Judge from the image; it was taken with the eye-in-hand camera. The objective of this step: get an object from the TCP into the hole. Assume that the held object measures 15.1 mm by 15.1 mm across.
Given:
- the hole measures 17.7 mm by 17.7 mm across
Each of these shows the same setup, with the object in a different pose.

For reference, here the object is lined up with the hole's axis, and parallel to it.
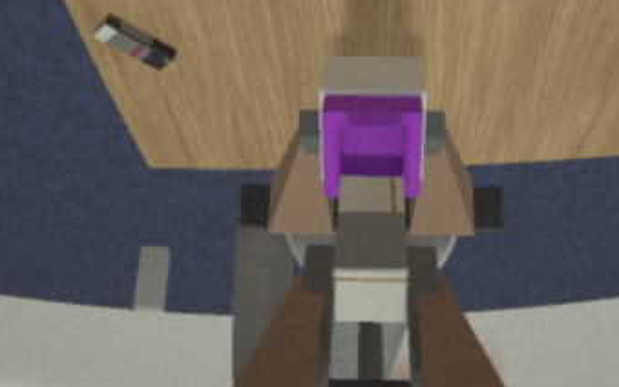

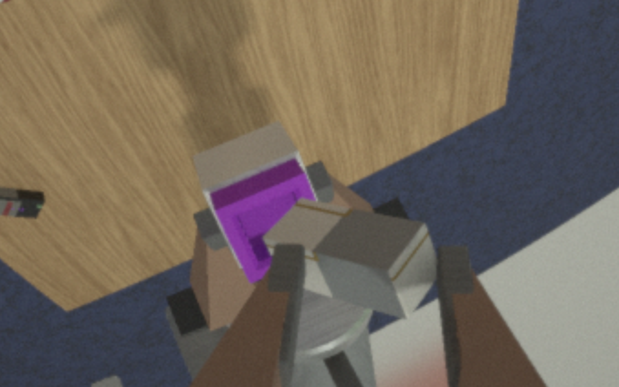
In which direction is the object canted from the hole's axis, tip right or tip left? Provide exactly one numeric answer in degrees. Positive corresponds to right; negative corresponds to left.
-34
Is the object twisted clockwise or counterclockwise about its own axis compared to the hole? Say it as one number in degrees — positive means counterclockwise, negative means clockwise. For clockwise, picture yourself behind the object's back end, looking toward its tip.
2
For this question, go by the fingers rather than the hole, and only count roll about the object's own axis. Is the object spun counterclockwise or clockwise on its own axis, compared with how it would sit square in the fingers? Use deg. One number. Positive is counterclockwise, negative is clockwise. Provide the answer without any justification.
29
